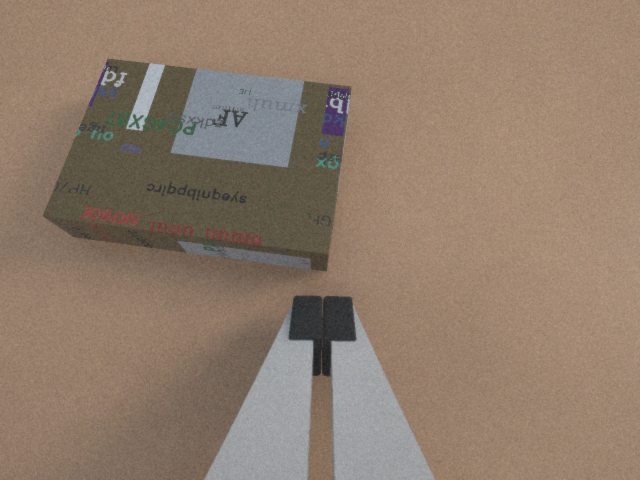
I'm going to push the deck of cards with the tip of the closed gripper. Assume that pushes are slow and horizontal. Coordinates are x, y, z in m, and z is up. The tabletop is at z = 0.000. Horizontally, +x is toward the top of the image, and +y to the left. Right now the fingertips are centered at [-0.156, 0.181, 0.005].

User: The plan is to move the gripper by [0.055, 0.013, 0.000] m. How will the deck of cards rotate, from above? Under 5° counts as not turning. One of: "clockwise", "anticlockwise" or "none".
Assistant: anticlockwise

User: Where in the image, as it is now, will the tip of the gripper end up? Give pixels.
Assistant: [282, 152]

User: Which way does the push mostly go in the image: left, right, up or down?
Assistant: up

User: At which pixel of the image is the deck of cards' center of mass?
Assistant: [213, 161]
